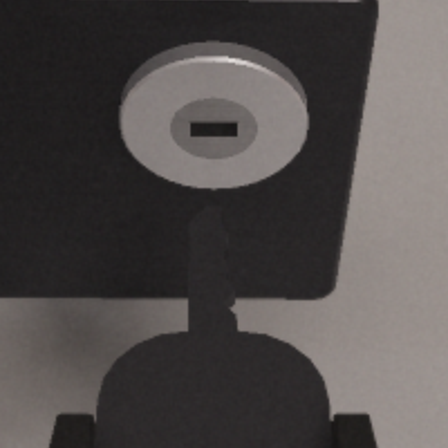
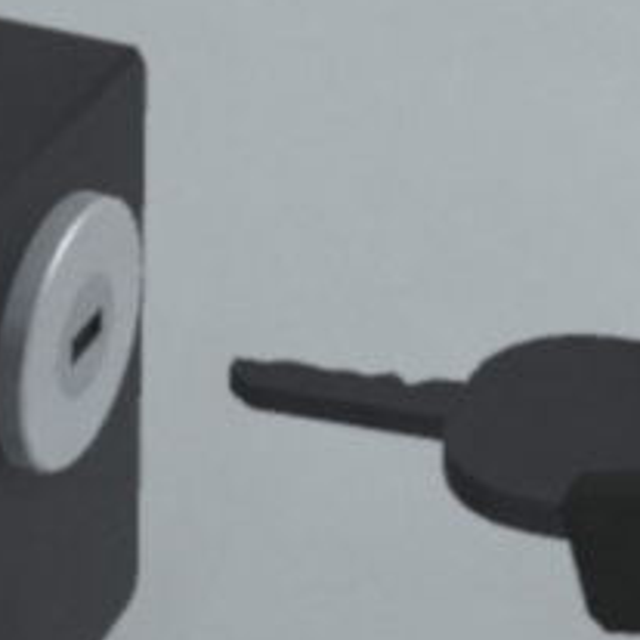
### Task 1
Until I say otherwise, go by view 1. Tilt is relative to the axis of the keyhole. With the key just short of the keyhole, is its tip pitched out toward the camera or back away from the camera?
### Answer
Back away from the camera
